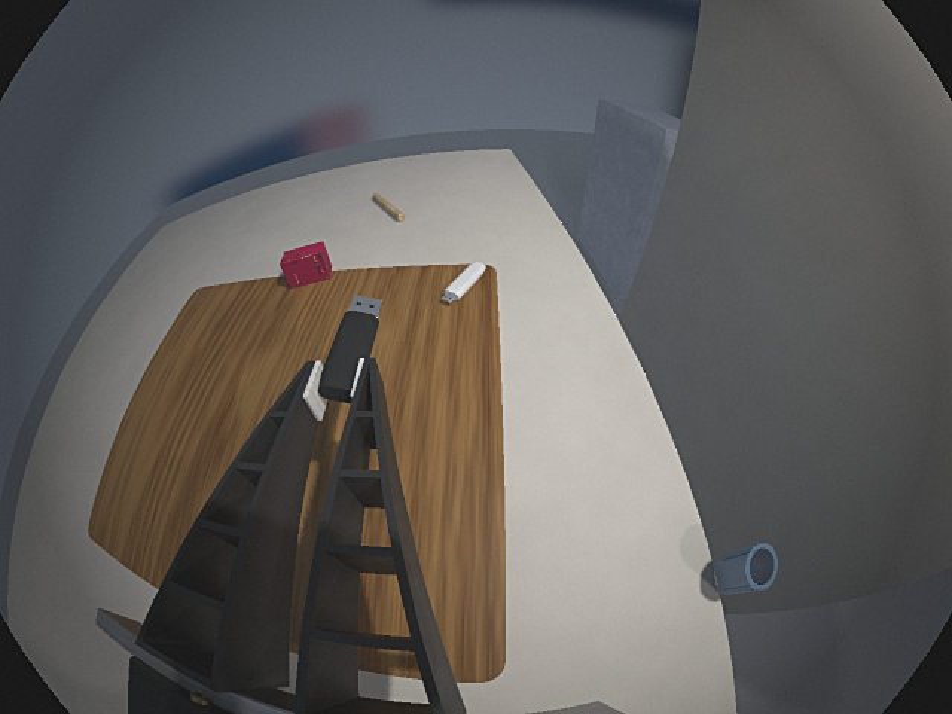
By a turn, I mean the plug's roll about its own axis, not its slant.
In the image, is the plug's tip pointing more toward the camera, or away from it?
Away
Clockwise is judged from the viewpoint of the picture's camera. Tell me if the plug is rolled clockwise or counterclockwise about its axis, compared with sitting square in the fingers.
Clockwise
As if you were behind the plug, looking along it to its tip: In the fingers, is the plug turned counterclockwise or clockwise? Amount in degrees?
18.6° clockwise
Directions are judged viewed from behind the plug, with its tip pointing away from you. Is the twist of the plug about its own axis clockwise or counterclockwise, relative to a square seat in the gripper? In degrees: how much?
18.6° clockwise
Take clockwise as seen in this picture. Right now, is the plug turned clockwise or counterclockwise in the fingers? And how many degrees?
18.6° clockwise
